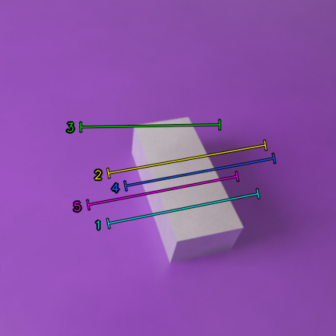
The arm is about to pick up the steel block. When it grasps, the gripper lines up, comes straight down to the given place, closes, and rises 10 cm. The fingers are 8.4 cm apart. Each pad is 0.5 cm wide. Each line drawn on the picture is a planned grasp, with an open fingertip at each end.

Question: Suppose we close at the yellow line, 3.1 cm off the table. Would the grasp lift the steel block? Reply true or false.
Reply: false
